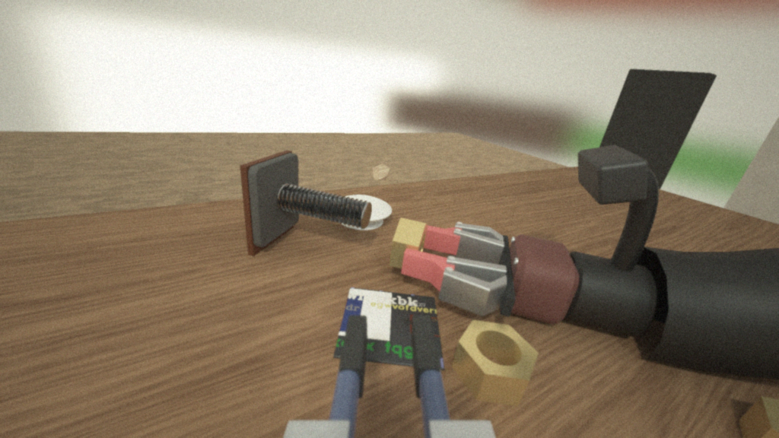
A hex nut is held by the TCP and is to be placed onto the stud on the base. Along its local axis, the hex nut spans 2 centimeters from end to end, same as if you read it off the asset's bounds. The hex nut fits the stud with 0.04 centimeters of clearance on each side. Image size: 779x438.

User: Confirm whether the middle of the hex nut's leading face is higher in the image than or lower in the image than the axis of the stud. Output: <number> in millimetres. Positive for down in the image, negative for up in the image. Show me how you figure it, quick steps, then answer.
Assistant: Leading end at [397, 242], stud at [367, 215]
Gap along the axis ≈ 28.0 mm
Pushed straight on, it lands at [364, 234]
Its miss has a component of 19.0 px down in the image
Scale that way ≈ 1.21 px/mm
Offset = 19.0 / 1.21 = 15.7 mm
So: 15.7
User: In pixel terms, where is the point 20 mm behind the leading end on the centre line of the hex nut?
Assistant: [420, 247]
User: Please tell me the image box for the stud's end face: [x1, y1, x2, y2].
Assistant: [362, 202, 372, 228]
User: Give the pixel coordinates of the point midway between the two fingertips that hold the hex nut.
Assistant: [410, 246]
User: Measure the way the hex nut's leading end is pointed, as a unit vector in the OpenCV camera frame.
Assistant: [-0.95, -0.21, 0.21]
